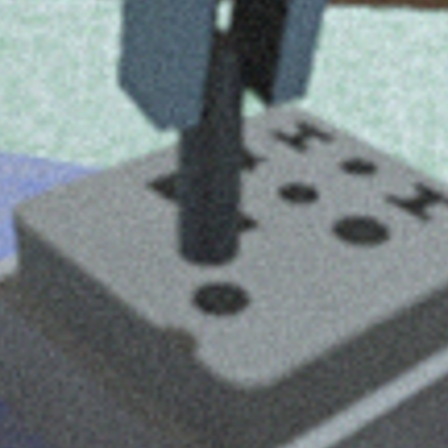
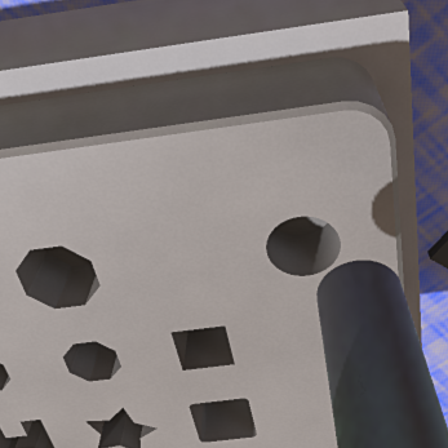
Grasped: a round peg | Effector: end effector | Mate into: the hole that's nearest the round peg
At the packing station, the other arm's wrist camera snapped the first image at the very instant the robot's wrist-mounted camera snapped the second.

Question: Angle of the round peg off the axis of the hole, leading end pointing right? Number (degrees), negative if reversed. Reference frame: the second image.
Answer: -1
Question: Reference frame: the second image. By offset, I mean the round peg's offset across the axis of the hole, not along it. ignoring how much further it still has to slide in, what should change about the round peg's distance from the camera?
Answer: make it farther
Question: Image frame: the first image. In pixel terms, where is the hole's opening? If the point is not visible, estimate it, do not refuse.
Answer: (220,298)
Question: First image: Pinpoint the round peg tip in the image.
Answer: (208,249)
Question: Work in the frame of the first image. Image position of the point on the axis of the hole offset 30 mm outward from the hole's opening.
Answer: (224,209)
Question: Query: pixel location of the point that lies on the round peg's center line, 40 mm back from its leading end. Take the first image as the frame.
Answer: (210,111)
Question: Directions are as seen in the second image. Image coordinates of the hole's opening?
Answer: (303,247)
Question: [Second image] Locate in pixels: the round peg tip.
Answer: (359,293)
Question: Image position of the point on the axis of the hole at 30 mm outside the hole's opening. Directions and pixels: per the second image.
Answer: (312,343)
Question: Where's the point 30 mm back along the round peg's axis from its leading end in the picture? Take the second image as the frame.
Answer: (390,428)
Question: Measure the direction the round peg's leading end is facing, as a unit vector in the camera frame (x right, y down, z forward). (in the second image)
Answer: [-0.03, -0.48, 0.88]
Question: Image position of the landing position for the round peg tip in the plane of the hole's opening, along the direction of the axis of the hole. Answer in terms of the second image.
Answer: (344,221)
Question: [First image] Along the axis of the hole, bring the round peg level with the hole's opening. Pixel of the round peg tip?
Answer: (206,321)
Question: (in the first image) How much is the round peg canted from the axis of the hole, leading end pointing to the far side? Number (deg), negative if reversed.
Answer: 1
